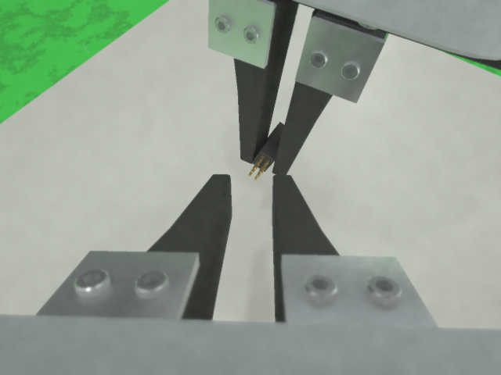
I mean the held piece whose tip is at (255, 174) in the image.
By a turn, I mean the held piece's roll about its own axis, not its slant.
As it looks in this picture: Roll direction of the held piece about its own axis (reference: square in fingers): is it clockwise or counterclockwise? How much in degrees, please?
19° clockwise

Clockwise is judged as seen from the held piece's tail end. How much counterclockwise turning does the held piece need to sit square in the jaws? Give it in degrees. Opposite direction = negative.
-19

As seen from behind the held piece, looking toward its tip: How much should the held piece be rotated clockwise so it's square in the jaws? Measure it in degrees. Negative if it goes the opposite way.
+19
